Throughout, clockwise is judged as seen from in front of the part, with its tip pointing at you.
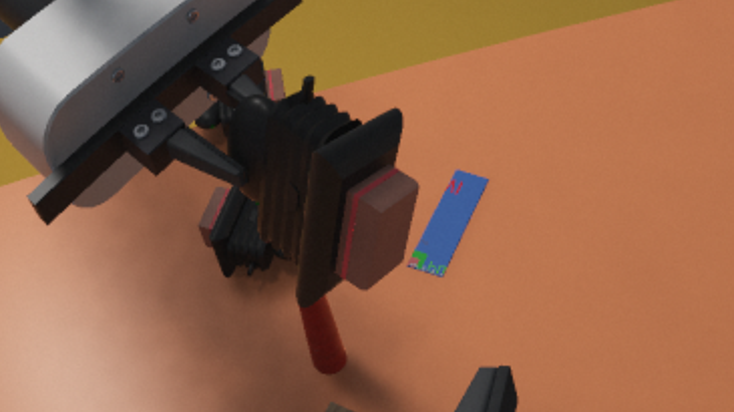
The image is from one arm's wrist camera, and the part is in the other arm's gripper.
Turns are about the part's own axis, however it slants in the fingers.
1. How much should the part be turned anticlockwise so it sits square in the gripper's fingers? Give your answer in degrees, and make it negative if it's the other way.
+21
